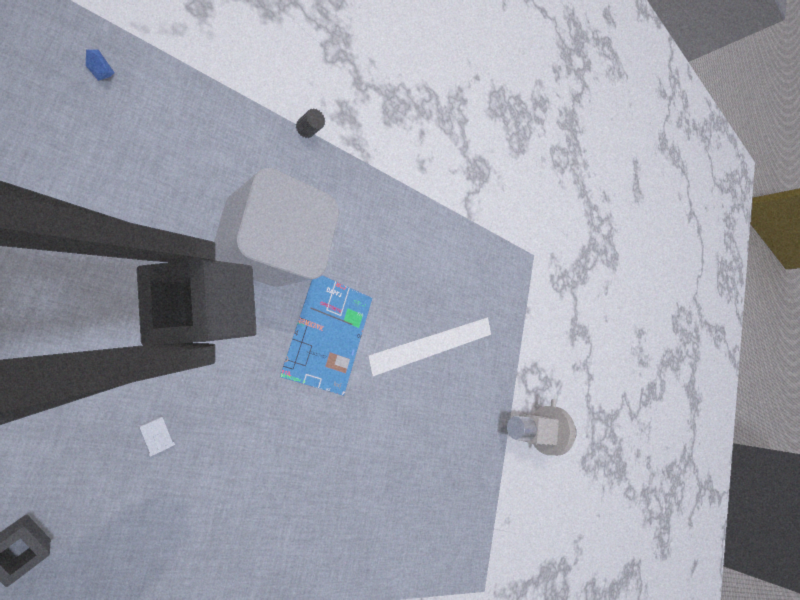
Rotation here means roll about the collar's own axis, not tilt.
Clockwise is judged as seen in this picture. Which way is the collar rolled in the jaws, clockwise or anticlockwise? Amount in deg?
Anticlockwise, 4 degrees

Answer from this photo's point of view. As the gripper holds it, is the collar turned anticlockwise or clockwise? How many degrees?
Anticlockwise, 4 degrees
